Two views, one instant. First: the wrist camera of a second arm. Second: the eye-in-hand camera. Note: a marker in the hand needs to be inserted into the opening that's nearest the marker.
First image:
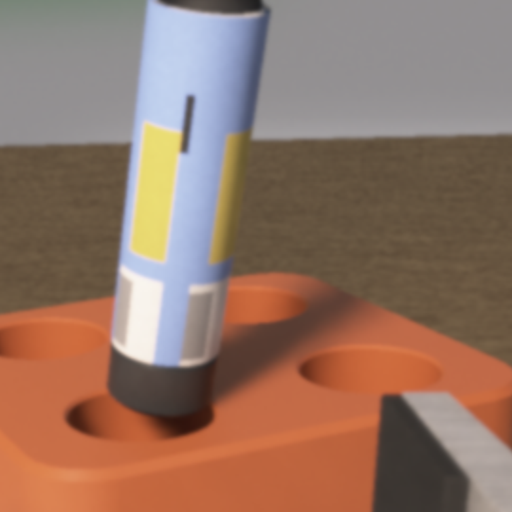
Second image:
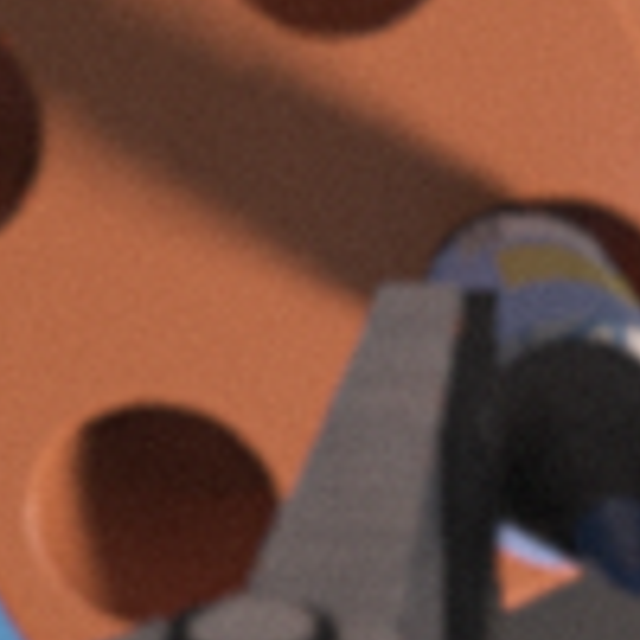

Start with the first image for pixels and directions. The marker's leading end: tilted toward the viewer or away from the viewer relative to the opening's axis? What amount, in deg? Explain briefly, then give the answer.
If it were straight, the marker would be seen about 69° from end-on
It's seen about 63° from end-on
Its tail end leans 69 - 63 = 6° toward the viewer, so its leading end points away from the viewer
Answer: Away, 6°
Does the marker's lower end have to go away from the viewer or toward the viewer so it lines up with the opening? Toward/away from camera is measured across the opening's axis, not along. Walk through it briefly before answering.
The first image: leading end at [158, 395], opening at [140, 412]
The second image: leading end at [513, 296], opening at [555, 320]
Let g be the gap along the axis, d the offset away from the first image's camera, and s the offset to the right in the first image
s ≈ 2.8 mm
In the first image it looks 2.6 mm out along the axis: 0.93 g + 0.37 d = 2.6
In the second image it looks -3.8 mm across the axis (right is positive): -1.0 d - 0.09 s = -3.8
Solving: g = 1.4 mm, d = 3.5 mm
Answer: Toward
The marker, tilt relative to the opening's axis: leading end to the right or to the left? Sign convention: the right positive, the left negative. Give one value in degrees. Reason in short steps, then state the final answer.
Leading end at [158, 395]
50 mm back along its center line: [200, 75]
If it were straight, that would be at [153, 67]
The difference has a component of 45.9 px to the right
At about 7.13 px/mm, that's 45.9 / 7.13 = 6.4 mm
Its tail end leans asin(6.4 / 50) = 7° that way, so its leading end points to the left
Answer: -7
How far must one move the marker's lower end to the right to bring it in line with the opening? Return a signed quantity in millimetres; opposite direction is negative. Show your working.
Leading end at [158, 395], opening at [140, 412]
Gap along the axis ≈ 1.4 mm
Pushed straight in, it lands at [158, 403]
Its miss has a component of 18.0 px to the right
Scale that way ≈ 6.41 px/mm
Offset = 18.0 / 6.41 = 2.8 mm
Answer: -2.8
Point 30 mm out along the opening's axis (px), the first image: [136, 221]
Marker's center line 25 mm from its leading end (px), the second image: [535, 346]
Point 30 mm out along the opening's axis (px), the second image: [550, 435]
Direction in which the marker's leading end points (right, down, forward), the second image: [-0.10, -0.21, 0.97]
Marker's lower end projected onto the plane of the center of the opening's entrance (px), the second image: [514, 291]
